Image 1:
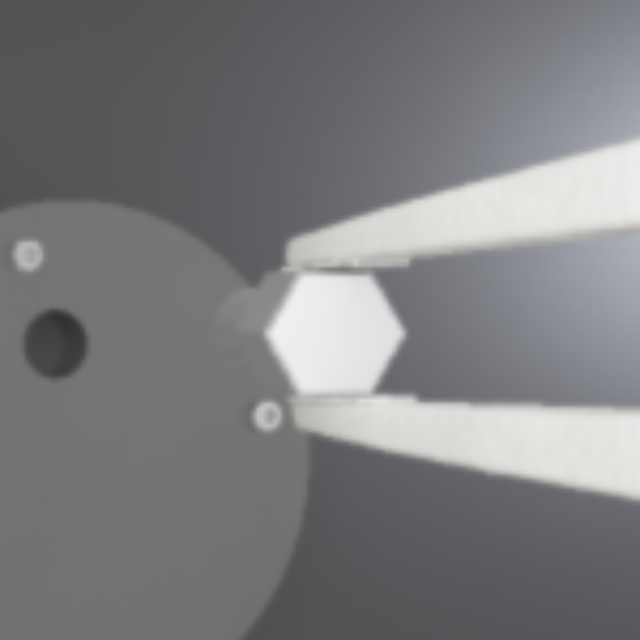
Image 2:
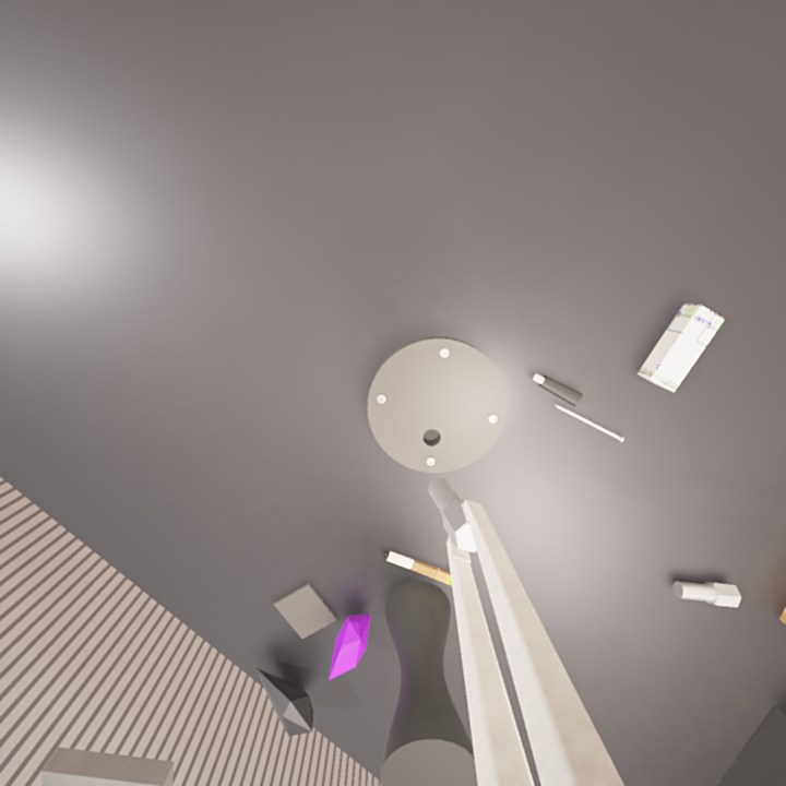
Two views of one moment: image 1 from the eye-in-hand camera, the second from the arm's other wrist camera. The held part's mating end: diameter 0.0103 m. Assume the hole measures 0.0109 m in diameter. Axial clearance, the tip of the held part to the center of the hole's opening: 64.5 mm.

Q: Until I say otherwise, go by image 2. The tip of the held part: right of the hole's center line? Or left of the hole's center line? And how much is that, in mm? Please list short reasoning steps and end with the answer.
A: Tip at (439, 487), hole at (431, 437)
Gap along the axis ≈ 64.5 mm
Pushed straight in, it lands at (428, 438)
Its miss has a component of 3.5 px left
Scale that way ≈ 1.67 px/mm
Offset = 3.5 / 1.67 = 2.1 mm
=> left, 2.1 mm
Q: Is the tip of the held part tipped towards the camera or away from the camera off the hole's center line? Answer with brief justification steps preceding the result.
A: Tip at (439, 487)
30 mm back along its center line: (465, 525)
If it were straight, that would be at (446, 522)
The difference has a component of 7.5 px away from the camera
At about 2.25 px/mm, that's 7.5 / 2.25 = 3.3 mm
Its back end leans asin(3.3 / 30) = 6° that way, so its tip points towards the camera
=> towards
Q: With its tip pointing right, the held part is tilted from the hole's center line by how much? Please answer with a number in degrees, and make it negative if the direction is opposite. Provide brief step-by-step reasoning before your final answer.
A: Tip at (439, 487)
30 mm back along its center line: (465, 525)
If it were straight, that would be at (446, 522)
The difference has a component of 17.2 px right
At about 2.53 px/mm, that's 17.2 / 2.53 = 6.8 mm
Its back end leans asin(6.8 / 30) = 13° that way, so its tip points left
=> -13
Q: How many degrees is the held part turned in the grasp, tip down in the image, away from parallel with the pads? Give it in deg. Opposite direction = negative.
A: 2
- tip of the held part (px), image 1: (254, 328)
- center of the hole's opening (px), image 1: (55, 344)
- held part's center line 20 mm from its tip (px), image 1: (294, 330)
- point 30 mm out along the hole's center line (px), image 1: (131, 341)
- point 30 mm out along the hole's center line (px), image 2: (436, 457)
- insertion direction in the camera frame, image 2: [0.00, -0.25, 0.97]
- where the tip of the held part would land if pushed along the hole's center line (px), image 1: (65, 337)
